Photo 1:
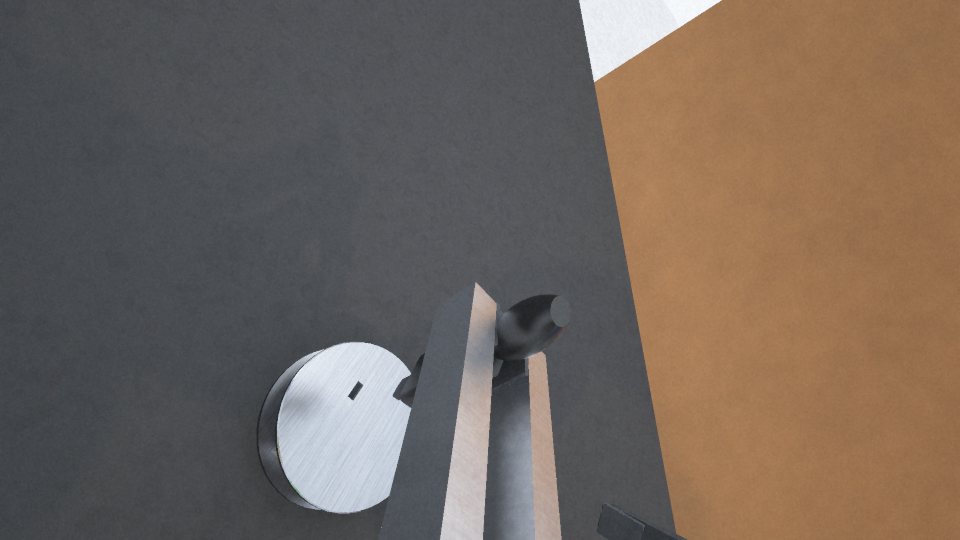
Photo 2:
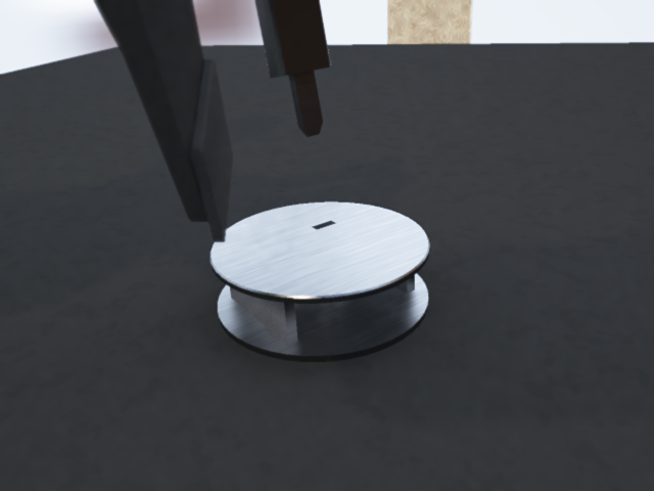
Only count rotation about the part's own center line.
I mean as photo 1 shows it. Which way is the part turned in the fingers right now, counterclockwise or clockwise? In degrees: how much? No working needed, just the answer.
0 degrees
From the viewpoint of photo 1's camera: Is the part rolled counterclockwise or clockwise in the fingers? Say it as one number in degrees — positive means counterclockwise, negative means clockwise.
0
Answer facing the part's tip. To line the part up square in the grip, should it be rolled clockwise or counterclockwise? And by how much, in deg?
0 degrees
